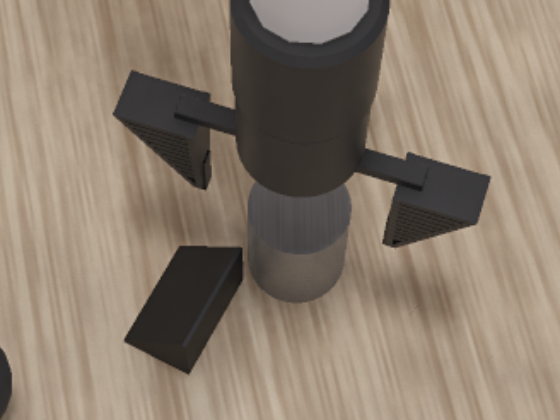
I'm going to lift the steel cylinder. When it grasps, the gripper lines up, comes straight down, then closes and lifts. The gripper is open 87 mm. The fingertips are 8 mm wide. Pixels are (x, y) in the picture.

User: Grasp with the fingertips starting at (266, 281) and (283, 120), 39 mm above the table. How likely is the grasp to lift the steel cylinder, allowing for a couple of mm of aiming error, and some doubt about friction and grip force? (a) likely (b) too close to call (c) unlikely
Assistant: b
